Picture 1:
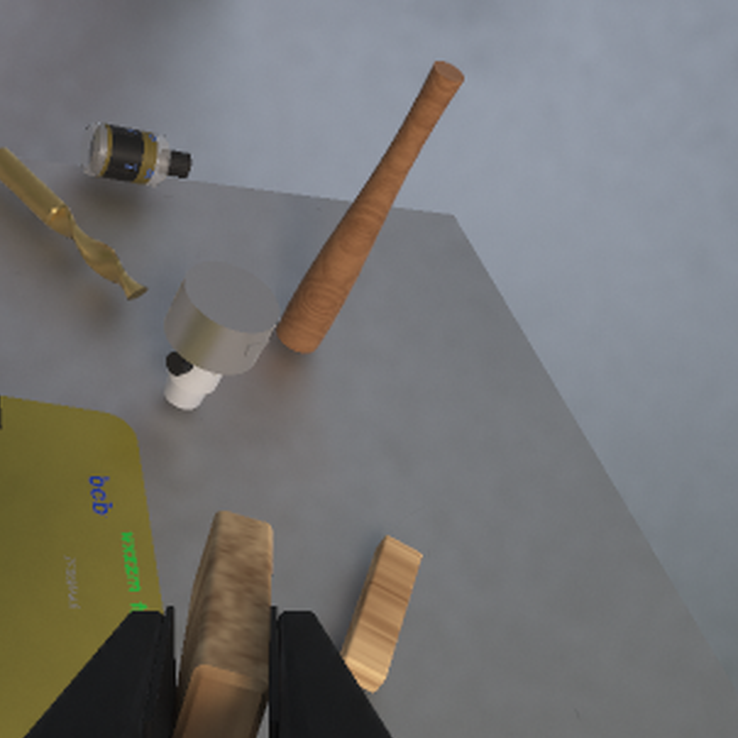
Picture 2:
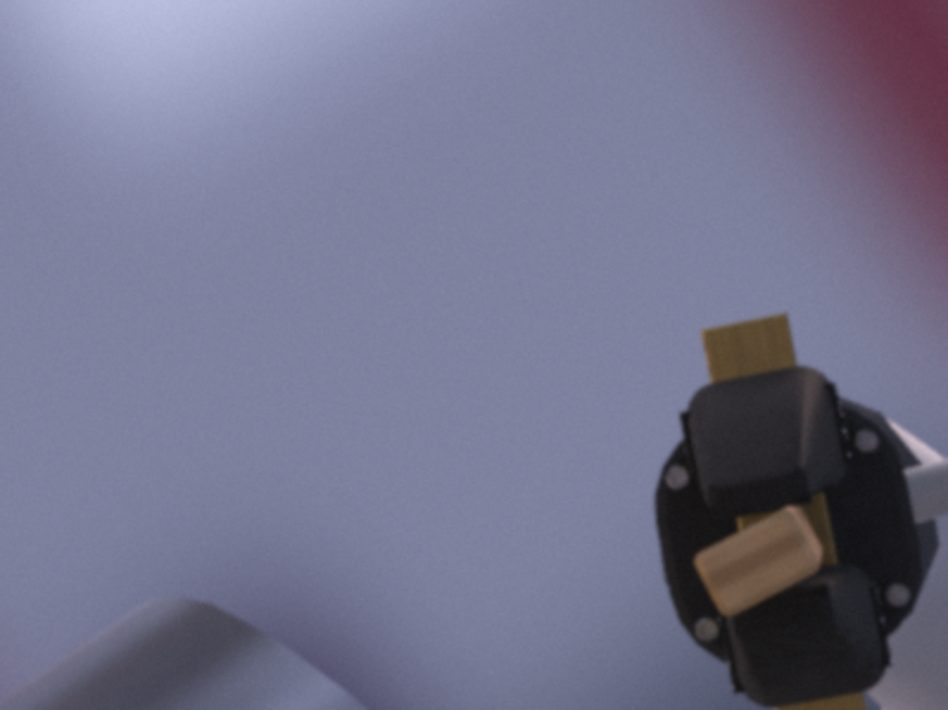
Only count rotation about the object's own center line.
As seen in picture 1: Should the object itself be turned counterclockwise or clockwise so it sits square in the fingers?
counterclockwise
